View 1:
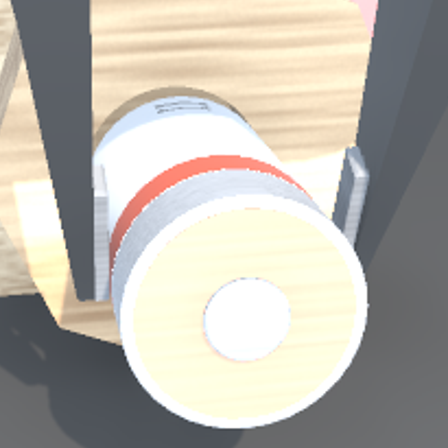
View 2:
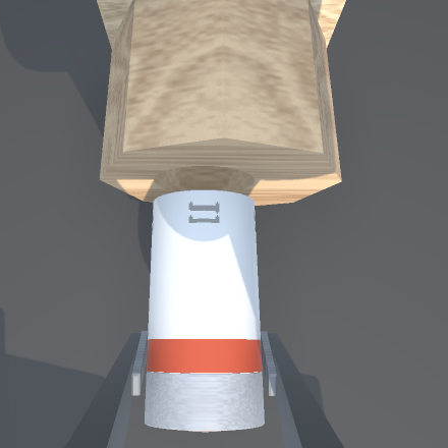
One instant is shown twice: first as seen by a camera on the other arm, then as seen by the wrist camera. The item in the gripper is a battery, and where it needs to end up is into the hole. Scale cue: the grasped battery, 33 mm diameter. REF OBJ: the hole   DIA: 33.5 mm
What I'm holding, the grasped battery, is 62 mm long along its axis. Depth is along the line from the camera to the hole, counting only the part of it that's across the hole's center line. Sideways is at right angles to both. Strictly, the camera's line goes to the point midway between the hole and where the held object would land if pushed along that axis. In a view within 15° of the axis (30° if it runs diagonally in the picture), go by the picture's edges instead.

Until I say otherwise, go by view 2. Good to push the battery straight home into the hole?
Yes. It's lined up and straight, so slide it straight in.

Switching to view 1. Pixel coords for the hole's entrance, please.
(174, 178)

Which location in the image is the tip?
(179, 188)

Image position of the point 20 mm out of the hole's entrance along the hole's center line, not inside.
(190, 210)

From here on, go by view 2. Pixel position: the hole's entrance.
(204, 181)

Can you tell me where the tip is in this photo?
(203, 202)

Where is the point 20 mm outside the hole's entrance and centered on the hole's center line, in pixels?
(203, 243)

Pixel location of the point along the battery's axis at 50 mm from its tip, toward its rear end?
(204, 377)

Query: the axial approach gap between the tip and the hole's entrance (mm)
7.1 mm

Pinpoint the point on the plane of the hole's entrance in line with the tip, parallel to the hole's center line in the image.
(203, 181)

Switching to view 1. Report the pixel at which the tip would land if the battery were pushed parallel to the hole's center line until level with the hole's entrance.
(174, 178)
